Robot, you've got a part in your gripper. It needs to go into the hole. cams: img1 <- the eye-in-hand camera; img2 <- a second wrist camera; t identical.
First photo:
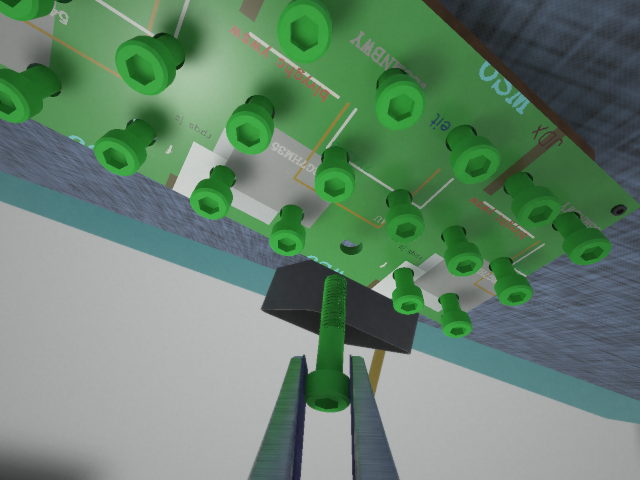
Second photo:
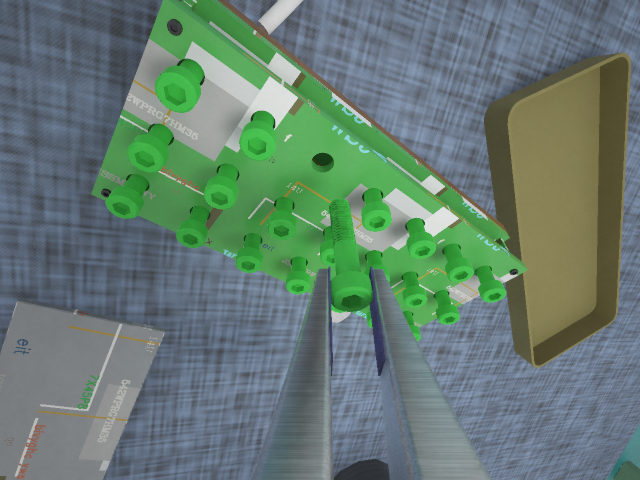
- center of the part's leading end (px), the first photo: (335, 281)
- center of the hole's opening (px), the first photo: (351, 246)
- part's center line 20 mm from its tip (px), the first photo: (332, 329)
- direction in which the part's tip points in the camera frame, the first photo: [0.09, -0.66, 0.75]
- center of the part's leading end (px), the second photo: (339, 205)
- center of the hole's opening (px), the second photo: (322, 162)
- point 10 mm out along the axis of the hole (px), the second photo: (322, 176)
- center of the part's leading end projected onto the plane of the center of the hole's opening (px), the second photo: (337, 171)
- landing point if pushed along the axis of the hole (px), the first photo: (336, 239)
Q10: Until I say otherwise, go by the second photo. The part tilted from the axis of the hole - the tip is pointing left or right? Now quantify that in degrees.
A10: 3° left
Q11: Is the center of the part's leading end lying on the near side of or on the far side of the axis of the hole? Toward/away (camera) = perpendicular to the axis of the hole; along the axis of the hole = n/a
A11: far side
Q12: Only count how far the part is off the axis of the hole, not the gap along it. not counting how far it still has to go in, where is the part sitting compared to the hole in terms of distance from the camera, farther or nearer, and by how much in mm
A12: farther, 4.6 mm
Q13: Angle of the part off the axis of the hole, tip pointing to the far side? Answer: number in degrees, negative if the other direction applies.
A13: 0
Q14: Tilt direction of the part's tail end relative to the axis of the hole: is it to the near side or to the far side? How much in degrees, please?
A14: 0°
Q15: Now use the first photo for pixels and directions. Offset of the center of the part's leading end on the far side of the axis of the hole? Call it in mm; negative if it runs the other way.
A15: -4.2
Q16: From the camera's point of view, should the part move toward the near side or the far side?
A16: Toward the far side.
